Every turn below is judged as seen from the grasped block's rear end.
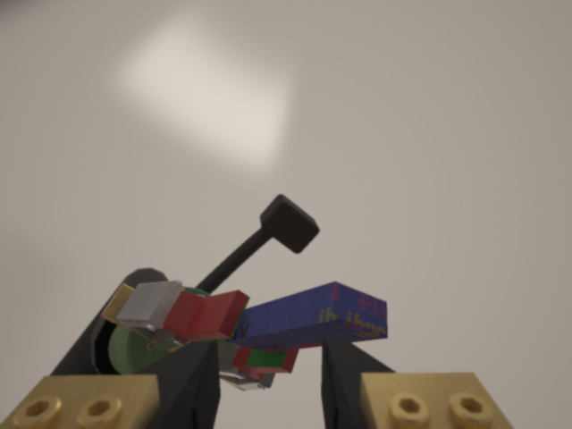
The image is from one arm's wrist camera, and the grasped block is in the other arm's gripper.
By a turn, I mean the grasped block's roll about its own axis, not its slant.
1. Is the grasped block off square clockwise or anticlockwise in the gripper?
clockwise

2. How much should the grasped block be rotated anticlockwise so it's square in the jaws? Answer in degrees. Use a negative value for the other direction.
14
